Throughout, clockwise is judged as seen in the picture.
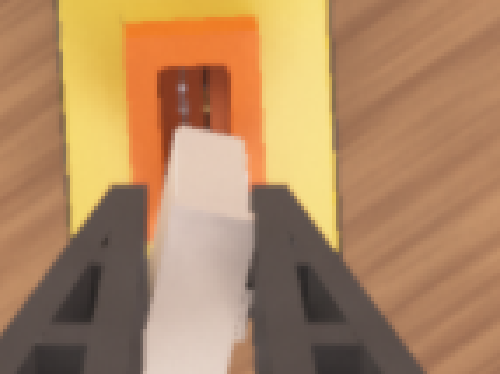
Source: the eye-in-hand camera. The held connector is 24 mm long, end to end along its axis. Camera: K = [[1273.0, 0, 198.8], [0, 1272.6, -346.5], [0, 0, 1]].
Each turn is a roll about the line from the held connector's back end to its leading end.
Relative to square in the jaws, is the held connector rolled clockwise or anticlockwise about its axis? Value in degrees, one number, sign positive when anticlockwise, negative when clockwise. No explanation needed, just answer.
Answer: -12
